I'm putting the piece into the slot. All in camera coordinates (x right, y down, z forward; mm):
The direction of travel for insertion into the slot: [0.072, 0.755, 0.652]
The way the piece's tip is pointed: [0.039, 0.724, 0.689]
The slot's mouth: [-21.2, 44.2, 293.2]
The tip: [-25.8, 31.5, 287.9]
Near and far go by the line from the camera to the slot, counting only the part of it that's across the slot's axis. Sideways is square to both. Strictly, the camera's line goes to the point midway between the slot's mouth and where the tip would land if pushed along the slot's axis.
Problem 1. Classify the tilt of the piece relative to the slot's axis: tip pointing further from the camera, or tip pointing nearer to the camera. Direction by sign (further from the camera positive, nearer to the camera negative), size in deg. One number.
3

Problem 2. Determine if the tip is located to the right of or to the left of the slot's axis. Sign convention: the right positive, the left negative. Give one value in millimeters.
-3

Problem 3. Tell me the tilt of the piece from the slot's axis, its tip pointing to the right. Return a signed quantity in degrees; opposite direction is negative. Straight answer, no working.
-1

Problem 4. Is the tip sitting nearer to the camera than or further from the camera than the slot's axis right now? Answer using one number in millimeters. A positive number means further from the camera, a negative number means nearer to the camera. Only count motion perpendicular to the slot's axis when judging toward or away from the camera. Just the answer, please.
5
